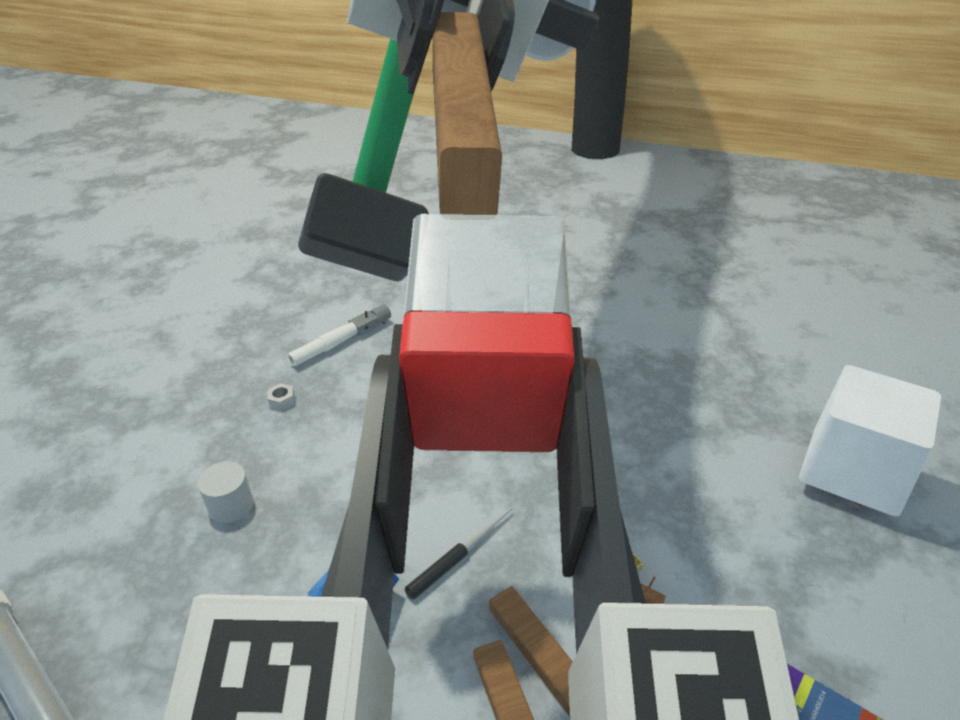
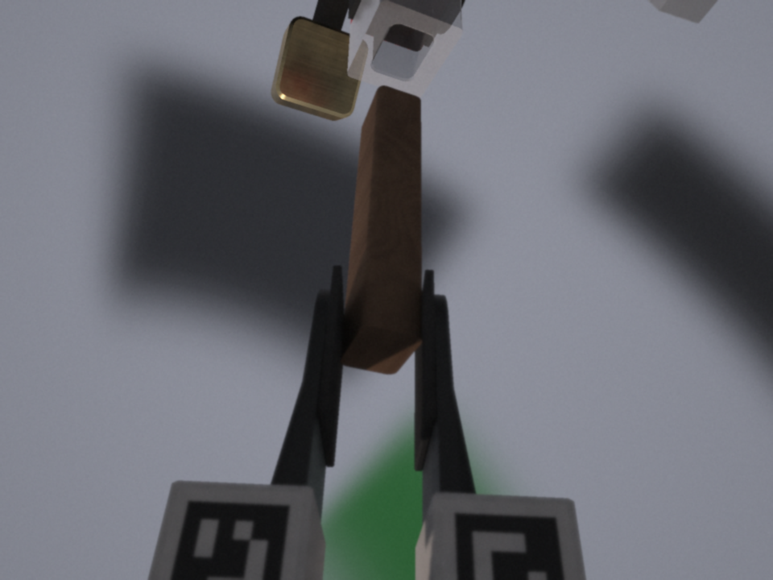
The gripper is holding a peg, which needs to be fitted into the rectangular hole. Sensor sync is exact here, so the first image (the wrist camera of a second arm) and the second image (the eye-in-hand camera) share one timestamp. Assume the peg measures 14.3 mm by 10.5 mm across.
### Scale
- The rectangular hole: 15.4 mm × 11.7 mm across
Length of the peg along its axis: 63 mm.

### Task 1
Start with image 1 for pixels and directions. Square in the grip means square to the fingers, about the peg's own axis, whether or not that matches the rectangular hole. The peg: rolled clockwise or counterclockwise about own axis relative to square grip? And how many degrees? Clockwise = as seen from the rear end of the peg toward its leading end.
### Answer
18.2 deg clockwise
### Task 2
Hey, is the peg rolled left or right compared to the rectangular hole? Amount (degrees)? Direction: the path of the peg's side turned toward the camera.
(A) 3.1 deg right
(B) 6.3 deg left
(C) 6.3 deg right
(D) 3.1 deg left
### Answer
A
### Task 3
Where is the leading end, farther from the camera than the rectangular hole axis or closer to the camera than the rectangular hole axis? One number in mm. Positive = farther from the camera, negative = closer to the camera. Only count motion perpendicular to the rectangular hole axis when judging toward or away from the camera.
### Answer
1.4
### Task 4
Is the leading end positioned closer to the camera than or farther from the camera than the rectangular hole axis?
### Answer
Farther
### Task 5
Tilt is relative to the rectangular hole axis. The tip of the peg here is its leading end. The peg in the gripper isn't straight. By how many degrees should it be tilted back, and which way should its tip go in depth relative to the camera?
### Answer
9.9°, tip away from the camera
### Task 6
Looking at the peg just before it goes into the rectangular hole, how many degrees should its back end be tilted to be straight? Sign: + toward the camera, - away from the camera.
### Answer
+9.9°
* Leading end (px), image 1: (470, 185)
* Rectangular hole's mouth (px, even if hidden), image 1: (488, 275)
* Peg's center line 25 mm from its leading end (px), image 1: (462, 118)
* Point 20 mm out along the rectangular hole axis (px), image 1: (489, 188)
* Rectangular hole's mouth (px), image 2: (402, 54)
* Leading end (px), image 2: (390, 115)
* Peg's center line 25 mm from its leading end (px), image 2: (387, 192)
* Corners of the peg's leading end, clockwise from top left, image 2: (379, 83), (423, 98), (400, 145), (359, 132)
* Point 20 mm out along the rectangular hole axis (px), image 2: (401, 116)
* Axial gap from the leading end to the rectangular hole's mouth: 22.2 mm
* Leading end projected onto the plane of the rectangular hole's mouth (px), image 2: (392, 45)
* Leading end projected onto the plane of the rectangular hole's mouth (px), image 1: (466, 281)
